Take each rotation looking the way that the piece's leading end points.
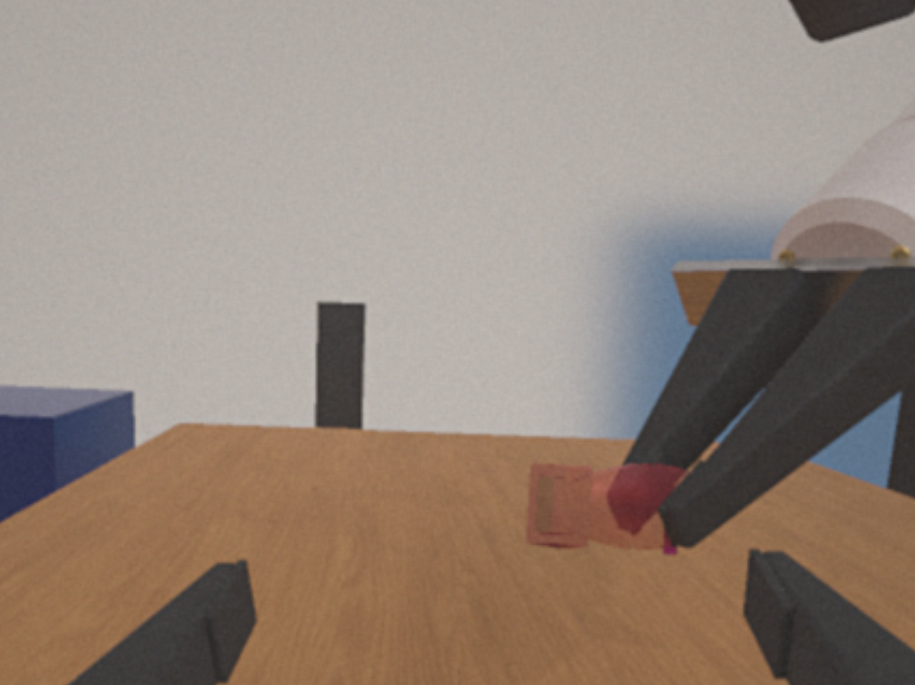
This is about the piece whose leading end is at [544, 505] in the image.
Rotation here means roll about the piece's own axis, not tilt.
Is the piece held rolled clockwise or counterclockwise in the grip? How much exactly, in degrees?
clockwise, 7°
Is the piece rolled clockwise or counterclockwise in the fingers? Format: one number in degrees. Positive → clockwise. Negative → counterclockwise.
7
